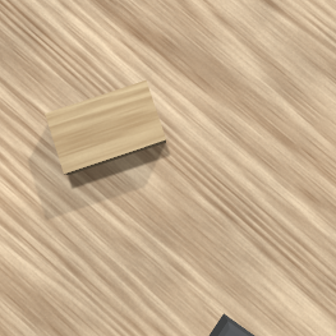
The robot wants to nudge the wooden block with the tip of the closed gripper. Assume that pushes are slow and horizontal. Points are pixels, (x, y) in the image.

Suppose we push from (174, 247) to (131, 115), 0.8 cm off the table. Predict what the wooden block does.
It slides, and turns counterclockwise by about 45° (seen from above).
